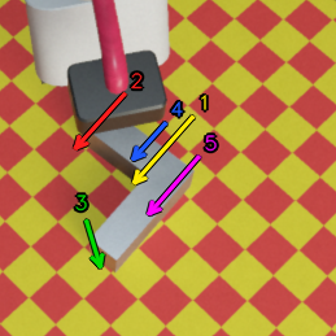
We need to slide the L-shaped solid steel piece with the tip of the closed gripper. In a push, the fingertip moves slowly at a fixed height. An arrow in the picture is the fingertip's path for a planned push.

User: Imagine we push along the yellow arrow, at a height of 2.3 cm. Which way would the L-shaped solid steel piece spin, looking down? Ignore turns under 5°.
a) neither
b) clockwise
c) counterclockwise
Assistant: a
